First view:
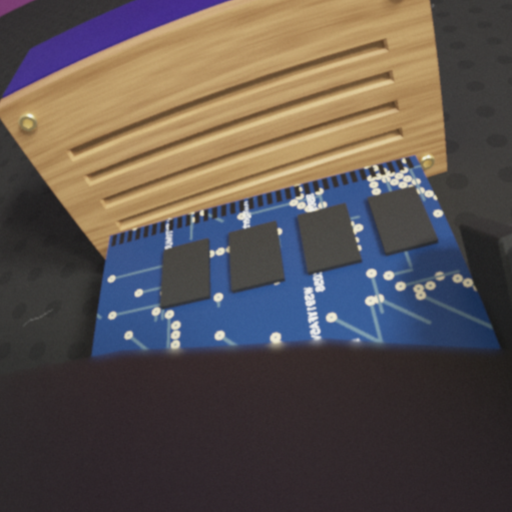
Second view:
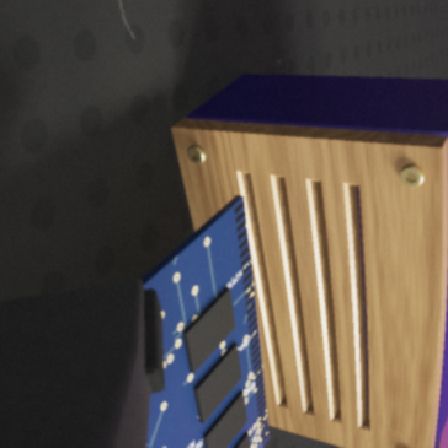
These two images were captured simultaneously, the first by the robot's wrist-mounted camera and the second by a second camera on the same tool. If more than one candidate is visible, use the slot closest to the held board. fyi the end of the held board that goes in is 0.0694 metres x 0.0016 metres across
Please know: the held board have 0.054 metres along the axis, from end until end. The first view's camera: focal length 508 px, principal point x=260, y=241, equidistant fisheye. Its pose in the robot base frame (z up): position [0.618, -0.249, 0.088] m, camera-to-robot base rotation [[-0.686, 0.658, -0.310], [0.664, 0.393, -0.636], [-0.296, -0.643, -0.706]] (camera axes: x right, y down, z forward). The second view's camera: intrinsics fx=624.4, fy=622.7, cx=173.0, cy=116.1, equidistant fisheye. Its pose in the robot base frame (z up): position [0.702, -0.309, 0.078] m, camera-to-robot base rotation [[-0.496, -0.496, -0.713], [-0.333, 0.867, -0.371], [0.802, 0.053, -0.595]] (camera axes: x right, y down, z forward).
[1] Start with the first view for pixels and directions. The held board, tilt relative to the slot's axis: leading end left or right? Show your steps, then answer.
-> Leading end at x=257, y=197
30 mm back along its center line: x=270, y=313
If it were straight, that would be at x=279, y=310
The difference has a component of 9.4 px left
At about 5.81 px/mm, that's 9.4 / 5.81 = 1.6 mm
Its tail end leans asin(1.6 / 30) = 3° that way, so its leading end points right
Answer: Right
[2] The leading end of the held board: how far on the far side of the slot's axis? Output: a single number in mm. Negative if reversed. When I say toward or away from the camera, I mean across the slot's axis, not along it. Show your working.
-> The first view: leading end at x=257, y=197, slot at x=255, y=179
The second view: leading end at x=256, y=334, slot at x=266, y=307
Let g be the gap along the axis, d the offset away from the first view's camera, and s the offset to the right in the first view
s ≈ -0.4 mm
In the first view it looks 3.9 mm out along the axis: 0.63 g + 0.78 d = 3.9
In the second view it looks 1.9 mm across the axis (right is positive): -0.91 d + 0.42 s = 1.9
Solving: g = 9.0 mm, d = -2.3 mm
Answer: -2.3
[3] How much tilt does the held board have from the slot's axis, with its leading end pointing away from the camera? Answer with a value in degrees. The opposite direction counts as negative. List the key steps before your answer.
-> Leading end at x=257, y=197
30 mm back along its center line: x=270, y=313
If it were straight, that would be at x=279, y=310
The difference has a component of 1.2 px away from the camera
At about 3.41 px/mm, that's 1.2 / 3.41 = 0.4 mm
Its tail end leans asin(0.4 / 30) = 1° that way, so its leading end points towards the camera
Answer: -1
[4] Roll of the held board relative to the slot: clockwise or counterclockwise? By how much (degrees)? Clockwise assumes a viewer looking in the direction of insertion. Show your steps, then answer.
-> Across its leading end, its midline runs from x=116, y=235 to x=409, y=158
Matched to the slot, that would run from x=118, y=238 to x=409, y=155
So it's rolled about 1° clockwise
Answer: 1° clockwise
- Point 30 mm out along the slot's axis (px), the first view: x=275, y=278
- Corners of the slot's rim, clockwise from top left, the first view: x=121, y=221, x=395, y=131, x=396, y=138, x=125, y=226
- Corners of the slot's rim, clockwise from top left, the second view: x=240, y=178, x=249, y=179, x=285, y=404, x=278, y=402
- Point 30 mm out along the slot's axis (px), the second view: x=195, y=397
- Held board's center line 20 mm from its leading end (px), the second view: x=206, y=394
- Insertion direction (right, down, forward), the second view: [0.56, -0.41, 0.72]
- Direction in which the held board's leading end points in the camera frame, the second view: [0.57, -0.35, 0.74]
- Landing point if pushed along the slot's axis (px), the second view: x=275, y=309
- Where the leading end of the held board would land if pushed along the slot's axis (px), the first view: x=252, y=171
